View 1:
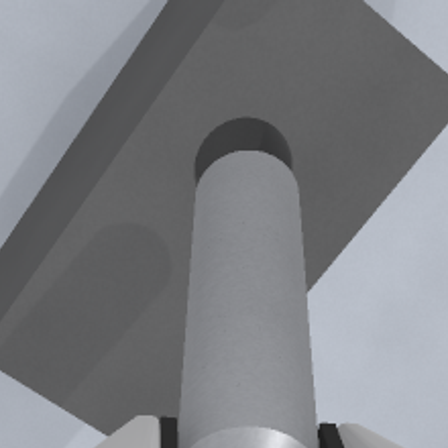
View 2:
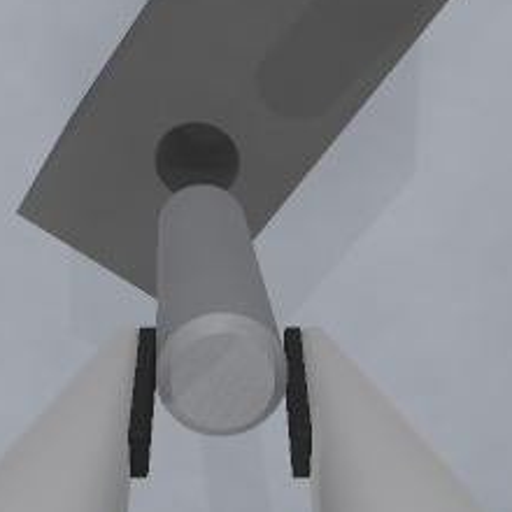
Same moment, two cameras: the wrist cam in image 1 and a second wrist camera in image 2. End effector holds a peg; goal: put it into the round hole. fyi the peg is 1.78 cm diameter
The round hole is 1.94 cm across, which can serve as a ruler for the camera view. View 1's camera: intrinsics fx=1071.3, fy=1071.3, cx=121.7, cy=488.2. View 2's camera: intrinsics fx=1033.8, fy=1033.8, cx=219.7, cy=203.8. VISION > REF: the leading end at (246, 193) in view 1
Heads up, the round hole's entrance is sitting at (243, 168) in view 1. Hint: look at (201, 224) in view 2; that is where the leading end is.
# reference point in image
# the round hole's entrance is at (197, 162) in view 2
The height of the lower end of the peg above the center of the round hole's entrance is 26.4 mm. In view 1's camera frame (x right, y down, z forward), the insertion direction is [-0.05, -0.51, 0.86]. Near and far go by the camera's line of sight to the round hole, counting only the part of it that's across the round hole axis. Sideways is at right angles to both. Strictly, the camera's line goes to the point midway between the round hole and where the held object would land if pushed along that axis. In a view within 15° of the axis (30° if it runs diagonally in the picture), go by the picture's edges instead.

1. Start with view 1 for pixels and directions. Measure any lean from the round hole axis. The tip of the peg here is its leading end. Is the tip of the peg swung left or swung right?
It's swung right.
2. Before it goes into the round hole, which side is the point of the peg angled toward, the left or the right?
It's angled toward the right.
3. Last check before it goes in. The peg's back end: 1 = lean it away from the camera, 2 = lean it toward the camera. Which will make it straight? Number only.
2
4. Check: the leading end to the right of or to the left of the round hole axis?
left
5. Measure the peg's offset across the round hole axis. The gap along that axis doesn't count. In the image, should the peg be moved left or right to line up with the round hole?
Right
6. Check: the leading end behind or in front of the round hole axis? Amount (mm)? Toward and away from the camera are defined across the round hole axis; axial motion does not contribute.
in front, 3.7 mm
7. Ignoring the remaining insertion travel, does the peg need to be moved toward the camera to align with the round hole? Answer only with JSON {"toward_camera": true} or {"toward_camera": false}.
{"toward_camera": false}
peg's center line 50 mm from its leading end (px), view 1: (247, 361)
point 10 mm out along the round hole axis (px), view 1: (251, 181)
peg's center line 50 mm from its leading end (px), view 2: (213, 309)
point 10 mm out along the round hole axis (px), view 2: (192, 180)
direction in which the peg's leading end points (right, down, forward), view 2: [-0.05, -0.25, 0.97]
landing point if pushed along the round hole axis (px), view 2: (212, 170)
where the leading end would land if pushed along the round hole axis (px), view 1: (225, 157)
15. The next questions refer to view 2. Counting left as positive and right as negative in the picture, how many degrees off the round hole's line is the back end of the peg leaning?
-5°
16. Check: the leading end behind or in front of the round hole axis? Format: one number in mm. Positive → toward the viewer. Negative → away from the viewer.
-1.3
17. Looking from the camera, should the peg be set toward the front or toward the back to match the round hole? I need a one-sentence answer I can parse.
It should be set toward the front.
